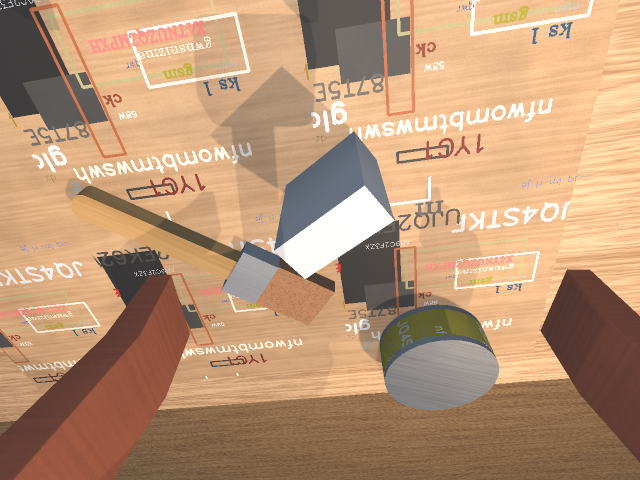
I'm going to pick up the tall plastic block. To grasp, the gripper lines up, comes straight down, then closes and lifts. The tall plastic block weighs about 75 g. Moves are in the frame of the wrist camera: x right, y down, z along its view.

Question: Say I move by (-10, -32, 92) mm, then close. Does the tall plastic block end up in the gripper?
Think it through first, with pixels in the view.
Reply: Open fingertips: (226, 215) and (426, 211)
Their height above the table: 42 mm
Way in: clear.
The fingers overlap it by 28 mm from their tips.
Width at the pads: 50 mm
Once gripped, the pads press on it head-on.
Weight: about 75 g
Center of mass: (331, 199), 5 mm horizontally from the middle of where it's gripped
The pads can hold that.
Answer: Yes

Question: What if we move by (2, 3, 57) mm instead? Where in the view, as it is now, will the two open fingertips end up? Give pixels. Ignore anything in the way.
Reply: (233, 289) and (476, 286)

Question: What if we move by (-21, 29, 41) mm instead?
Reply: (165, 363) and (433, 361)
